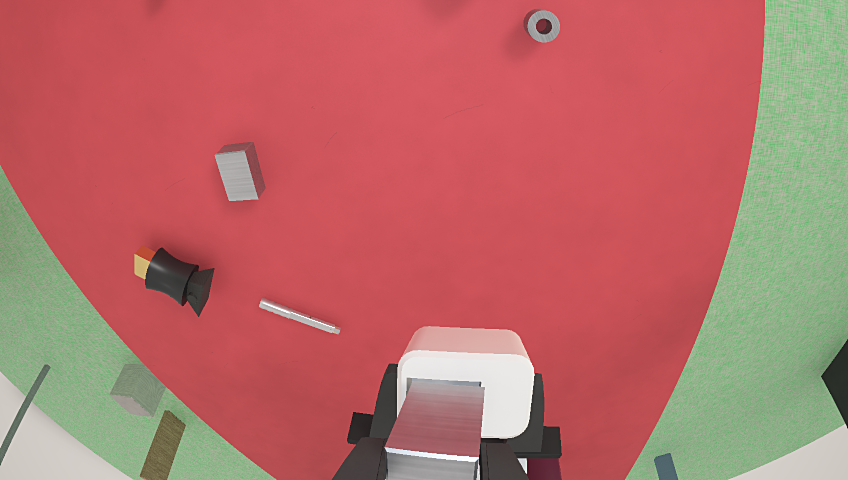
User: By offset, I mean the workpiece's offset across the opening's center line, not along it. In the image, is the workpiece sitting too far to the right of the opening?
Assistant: Yes

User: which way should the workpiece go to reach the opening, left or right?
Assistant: left

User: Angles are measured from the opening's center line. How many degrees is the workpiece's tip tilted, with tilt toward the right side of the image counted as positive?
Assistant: 3°

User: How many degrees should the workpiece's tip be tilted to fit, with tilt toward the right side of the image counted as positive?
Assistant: -3°

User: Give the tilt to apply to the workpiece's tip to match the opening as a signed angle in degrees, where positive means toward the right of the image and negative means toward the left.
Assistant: -3°

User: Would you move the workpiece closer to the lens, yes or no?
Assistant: No

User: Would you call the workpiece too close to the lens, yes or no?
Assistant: Yes

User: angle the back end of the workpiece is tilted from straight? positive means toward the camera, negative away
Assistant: -8°
